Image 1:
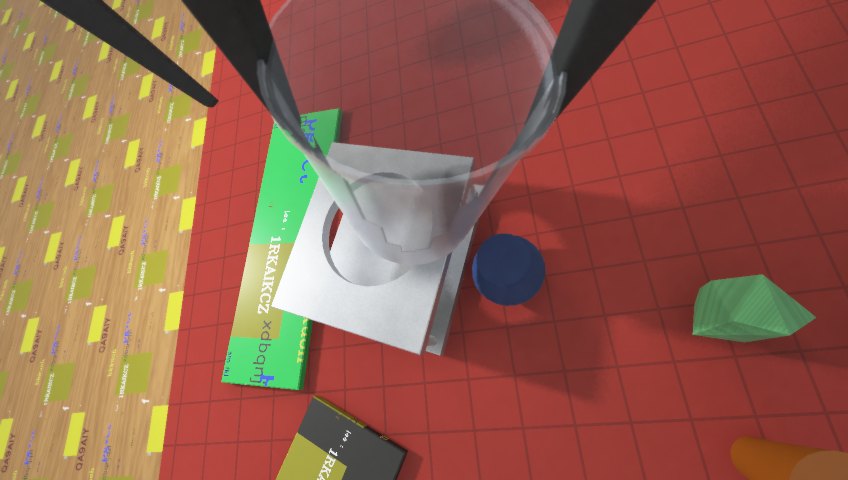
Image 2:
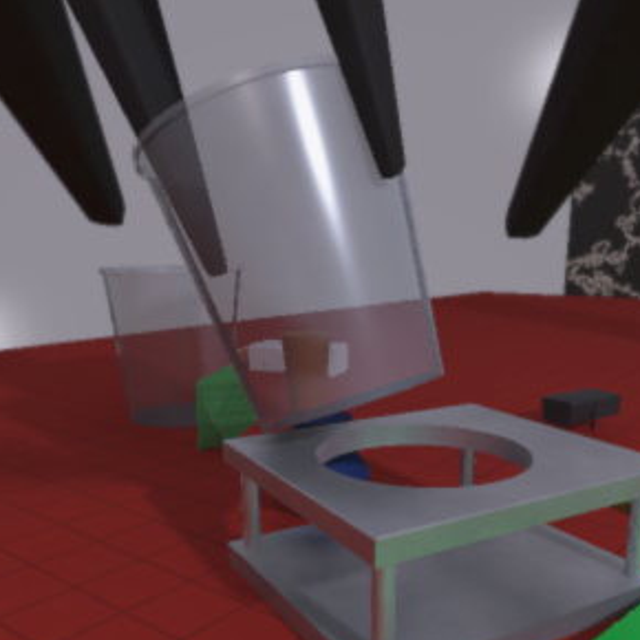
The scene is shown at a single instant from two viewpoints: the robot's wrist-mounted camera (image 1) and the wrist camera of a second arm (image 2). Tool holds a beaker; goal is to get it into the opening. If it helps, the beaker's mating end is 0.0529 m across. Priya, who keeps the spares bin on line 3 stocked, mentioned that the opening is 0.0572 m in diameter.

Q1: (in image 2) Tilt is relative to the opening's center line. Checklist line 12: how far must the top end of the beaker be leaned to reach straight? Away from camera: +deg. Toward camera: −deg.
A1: -9°

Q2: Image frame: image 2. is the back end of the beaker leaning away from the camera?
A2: yes

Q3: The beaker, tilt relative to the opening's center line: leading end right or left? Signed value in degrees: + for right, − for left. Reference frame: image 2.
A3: 18

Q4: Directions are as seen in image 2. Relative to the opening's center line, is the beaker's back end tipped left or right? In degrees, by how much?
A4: left, 18°

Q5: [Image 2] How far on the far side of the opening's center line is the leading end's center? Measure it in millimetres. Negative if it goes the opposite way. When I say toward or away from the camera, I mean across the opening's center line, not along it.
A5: 12.1

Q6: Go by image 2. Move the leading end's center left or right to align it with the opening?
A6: right

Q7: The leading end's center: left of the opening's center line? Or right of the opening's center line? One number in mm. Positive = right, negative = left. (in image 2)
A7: -19.3
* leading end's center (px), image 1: (412, 207)
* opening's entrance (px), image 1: (374, 226)
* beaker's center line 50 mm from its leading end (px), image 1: (413, 131)
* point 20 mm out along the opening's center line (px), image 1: (354, 211)
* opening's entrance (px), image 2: (423, 451)
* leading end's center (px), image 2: (353, 402)
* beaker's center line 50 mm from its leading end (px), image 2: (297, 229)
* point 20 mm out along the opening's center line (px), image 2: (425, 377)
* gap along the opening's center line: 10.6 mm
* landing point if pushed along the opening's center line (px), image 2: (353, 438)
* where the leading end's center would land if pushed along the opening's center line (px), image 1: (419, 215)

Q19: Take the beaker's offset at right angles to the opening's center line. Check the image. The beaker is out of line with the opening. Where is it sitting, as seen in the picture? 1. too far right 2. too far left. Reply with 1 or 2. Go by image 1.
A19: 1
